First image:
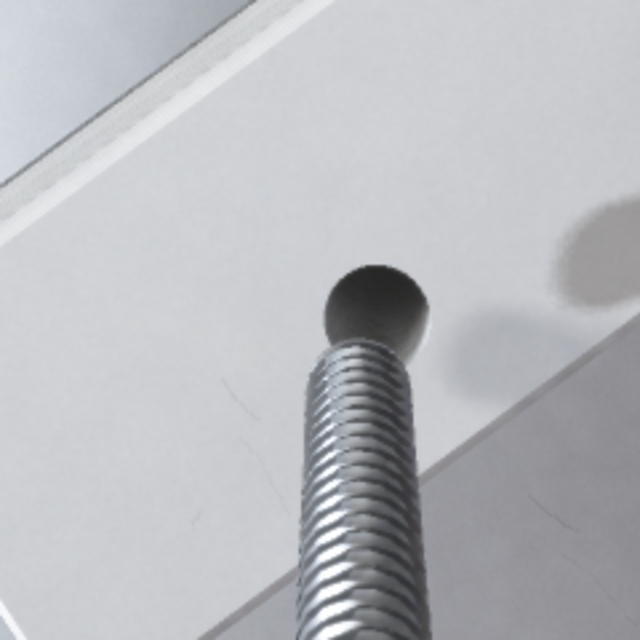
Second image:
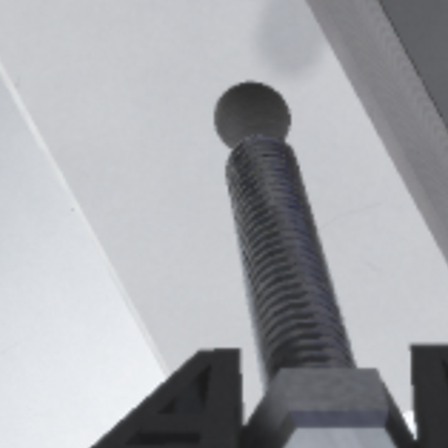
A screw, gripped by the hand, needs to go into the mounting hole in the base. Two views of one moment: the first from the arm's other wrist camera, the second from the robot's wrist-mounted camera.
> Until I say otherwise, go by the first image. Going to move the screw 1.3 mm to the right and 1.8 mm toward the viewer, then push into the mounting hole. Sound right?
No. Tilt the screw's back end 9 degrees toward the viewer, pivoting on its tip. Then make that move, and slide it straight in.
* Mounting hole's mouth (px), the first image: x=377, y=319
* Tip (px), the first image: x=358, y=386
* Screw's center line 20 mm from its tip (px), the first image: x=362, y=573
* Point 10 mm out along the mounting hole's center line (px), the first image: x=376, y=369
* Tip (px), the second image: x=261, y=168
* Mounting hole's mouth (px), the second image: x=252, y=119
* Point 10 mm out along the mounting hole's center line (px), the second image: x=246, y=158
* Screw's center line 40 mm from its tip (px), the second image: x=312, y=389
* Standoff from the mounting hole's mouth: 8.7 mm
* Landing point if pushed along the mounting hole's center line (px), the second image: x=266, y=133
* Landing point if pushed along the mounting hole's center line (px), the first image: x=360, y=341

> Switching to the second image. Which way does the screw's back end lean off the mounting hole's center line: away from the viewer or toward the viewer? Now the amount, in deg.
Toward, 2 degrees

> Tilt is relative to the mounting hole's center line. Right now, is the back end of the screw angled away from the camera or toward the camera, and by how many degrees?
Toward the camera, 2 degrees
